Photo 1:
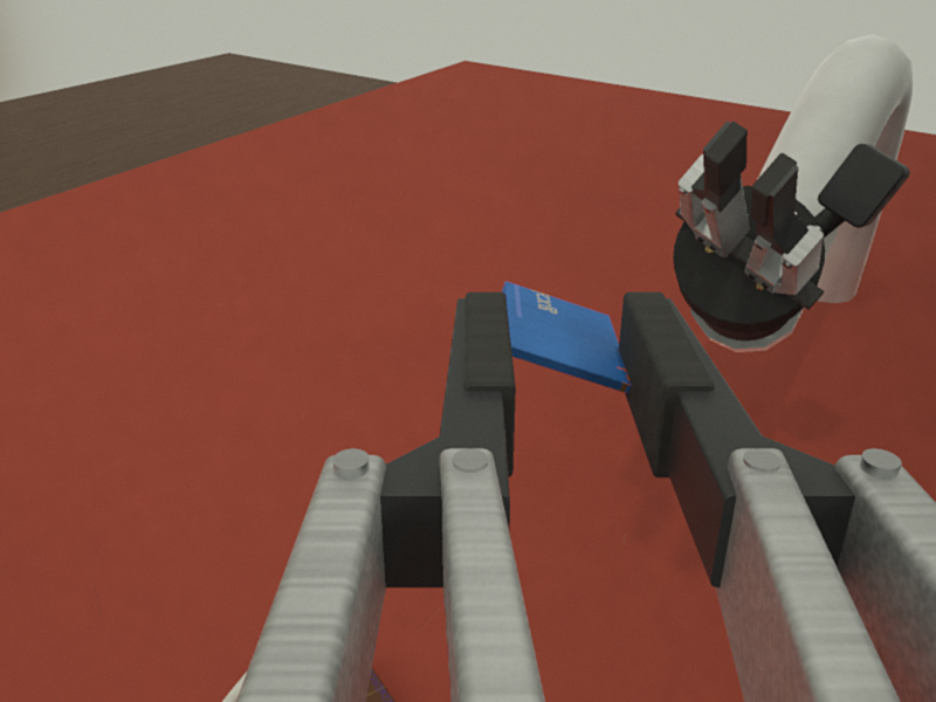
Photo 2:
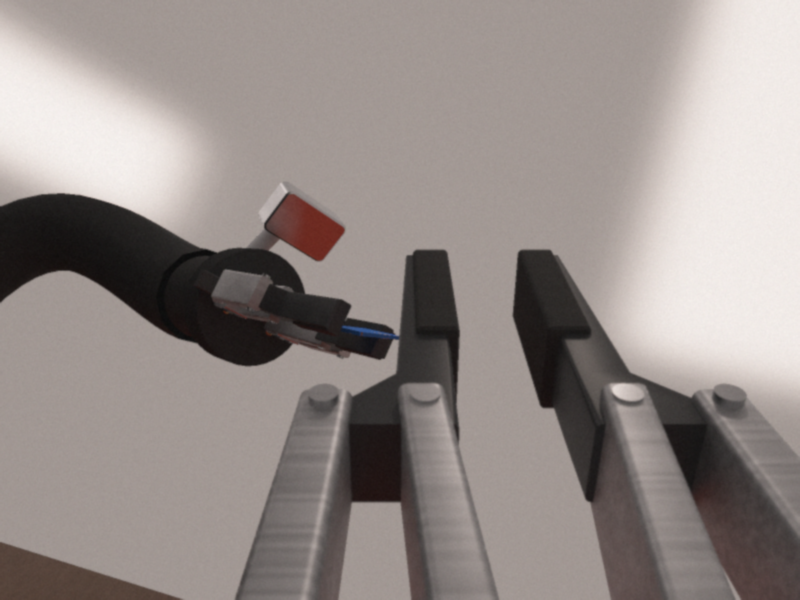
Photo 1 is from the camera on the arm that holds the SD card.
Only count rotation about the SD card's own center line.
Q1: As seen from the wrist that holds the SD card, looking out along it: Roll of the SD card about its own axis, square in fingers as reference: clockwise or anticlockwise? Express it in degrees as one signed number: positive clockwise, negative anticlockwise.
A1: 19
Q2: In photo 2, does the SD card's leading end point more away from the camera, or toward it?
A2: Toward
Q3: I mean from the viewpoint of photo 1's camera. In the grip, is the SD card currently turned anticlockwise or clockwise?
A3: Clockwise
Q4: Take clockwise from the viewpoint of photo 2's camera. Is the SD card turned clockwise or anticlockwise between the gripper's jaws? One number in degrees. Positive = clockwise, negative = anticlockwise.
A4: -19
